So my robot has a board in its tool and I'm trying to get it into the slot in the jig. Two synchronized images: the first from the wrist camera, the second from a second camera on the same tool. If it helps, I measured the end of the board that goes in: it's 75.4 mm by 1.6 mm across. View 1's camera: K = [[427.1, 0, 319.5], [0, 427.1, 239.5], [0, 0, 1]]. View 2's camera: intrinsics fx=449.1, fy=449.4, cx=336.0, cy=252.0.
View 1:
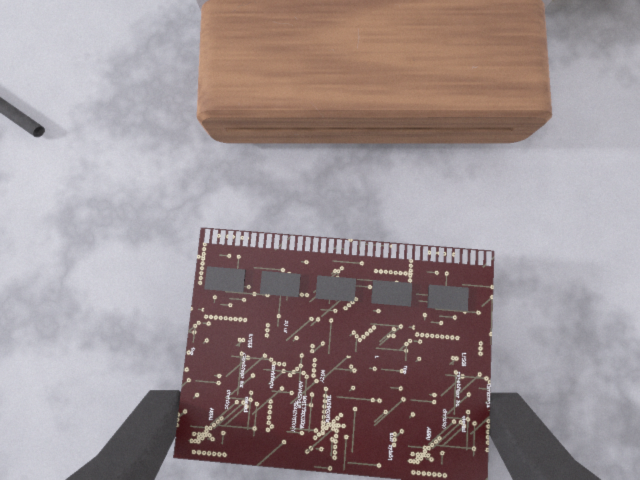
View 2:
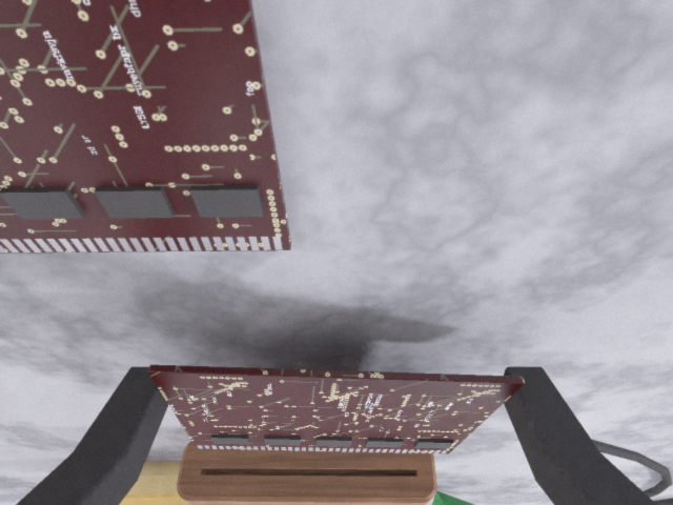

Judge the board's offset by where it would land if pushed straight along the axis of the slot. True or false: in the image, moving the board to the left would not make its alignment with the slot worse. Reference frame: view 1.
False

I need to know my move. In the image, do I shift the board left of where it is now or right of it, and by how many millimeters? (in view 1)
Right of it, 6.2 mm

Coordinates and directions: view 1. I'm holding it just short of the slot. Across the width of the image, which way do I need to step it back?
To the right.

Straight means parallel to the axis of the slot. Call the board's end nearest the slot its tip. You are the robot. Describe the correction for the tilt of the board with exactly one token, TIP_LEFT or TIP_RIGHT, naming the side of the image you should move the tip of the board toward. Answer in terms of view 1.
TIP_LEFT
